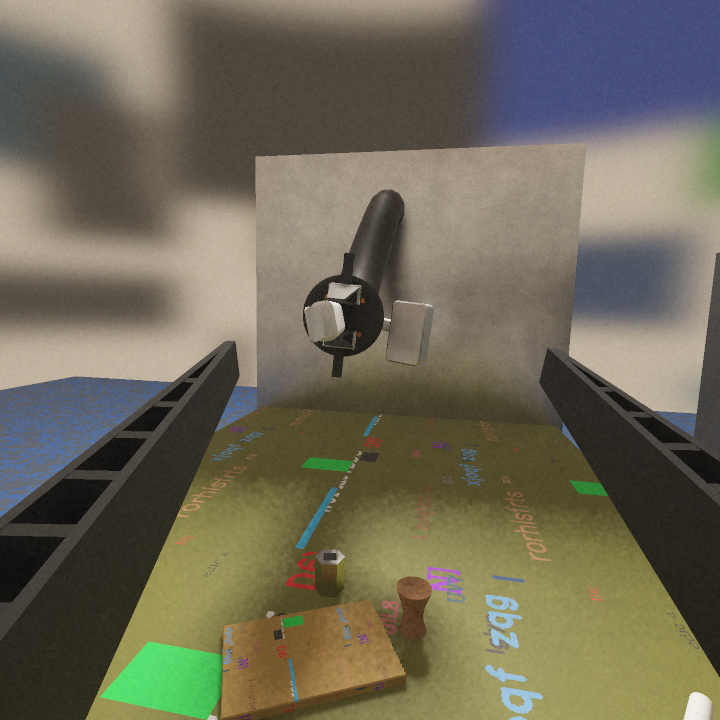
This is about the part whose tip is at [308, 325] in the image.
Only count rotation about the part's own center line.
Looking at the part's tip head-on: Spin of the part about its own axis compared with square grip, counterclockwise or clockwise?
Counterclockwise
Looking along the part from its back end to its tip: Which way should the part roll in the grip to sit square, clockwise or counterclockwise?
Counterclockwise
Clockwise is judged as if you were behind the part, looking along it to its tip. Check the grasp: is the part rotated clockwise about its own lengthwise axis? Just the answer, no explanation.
Yes
